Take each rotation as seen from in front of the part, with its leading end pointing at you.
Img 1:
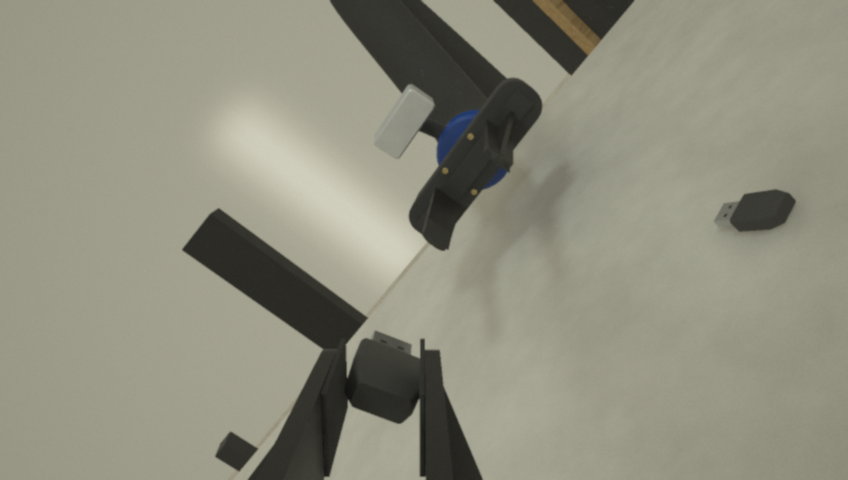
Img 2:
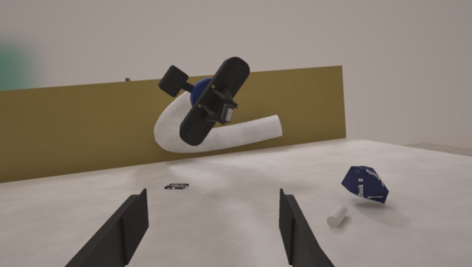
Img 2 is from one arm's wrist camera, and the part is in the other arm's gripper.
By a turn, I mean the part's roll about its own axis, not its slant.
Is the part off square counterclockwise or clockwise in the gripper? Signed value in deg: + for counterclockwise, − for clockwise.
+22.3
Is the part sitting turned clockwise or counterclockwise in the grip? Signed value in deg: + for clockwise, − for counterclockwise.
-22.3
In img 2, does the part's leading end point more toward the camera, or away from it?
Toward
